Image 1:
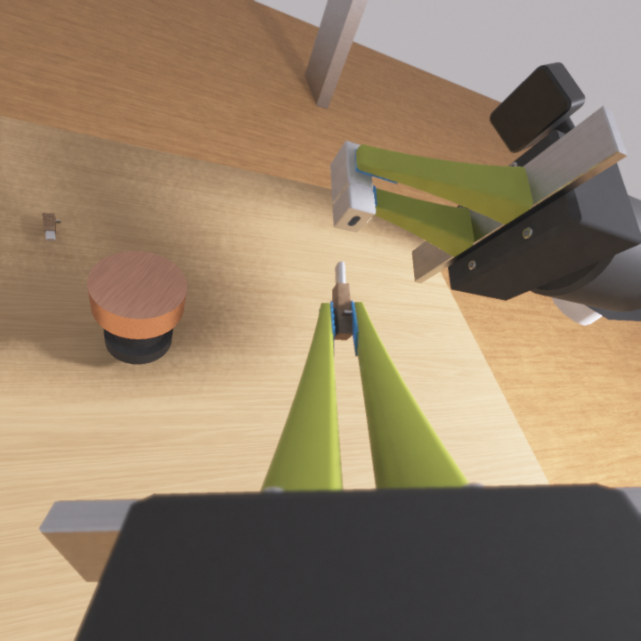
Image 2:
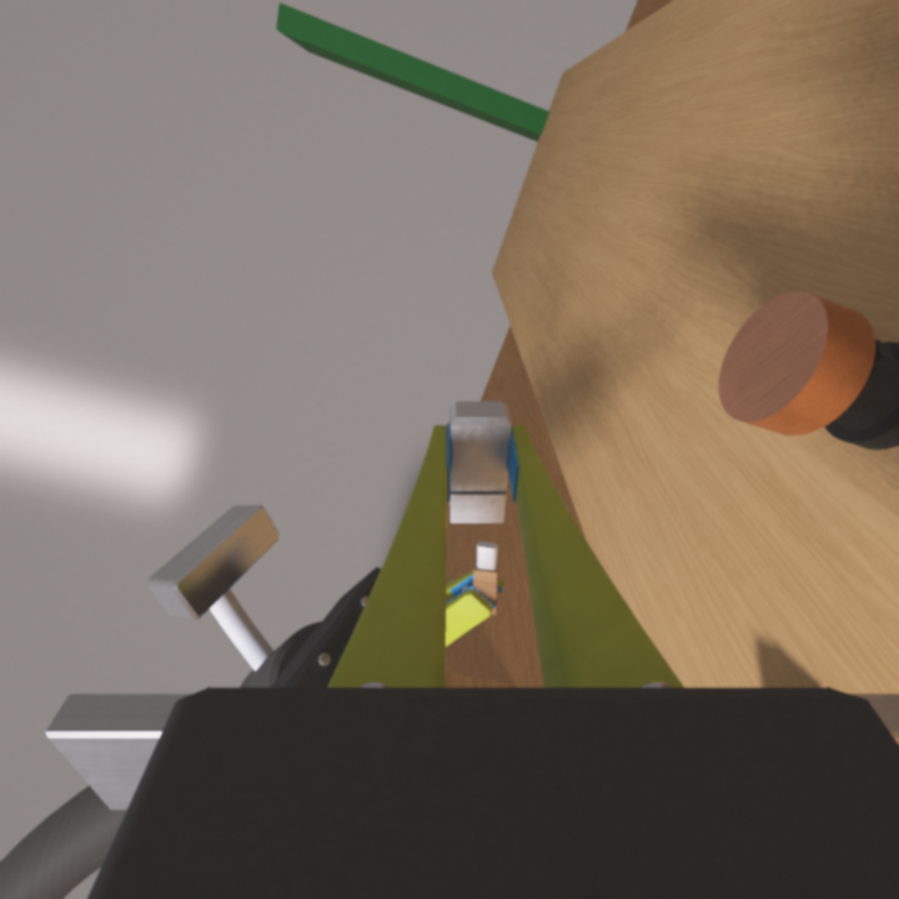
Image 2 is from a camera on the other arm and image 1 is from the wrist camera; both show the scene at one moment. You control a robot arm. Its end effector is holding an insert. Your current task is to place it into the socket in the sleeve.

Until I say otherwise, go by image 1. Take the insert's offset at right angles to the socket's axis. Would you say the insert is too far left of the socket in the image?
Yes
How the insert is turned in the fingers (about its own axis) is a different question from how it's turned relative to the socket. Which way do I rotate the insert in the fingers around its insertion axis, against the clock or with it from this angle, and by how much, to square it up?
Against the clock, 14.2°
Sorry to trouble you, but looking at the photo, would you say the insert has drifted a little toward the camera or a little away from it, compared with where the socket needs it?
away
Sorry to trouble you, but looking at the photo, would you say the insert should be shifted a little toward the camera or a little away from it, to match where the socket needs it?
toward
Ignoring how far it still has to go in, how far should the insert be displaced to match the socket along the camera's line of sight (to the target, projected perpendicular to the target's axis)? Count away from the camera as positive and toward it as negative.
-1.1 mm
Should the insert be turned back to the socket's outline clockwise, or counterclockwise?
clockwise
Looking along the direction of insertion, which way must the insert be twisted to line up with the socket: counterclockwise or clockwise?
clockwise
